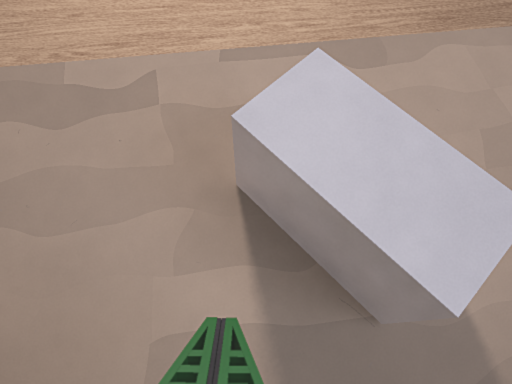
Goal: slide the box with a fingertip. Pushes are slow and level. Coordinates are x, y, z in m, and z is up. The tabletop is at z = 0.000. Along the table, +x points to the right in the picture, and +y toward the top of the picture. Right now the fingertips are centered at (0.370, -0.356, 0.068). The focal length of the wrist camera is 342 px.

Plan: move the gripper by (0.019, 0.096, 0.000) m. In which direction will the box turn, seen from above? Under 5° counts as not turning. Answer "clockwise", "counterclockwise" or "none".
clockwise

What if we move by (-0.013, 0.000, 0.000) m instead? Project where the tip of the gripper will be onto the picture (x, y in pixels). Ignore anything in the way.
(186, 329)

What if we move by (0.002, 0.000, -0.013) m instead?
(229, 329)

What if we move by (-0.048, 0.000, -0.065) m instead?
(143, 331)
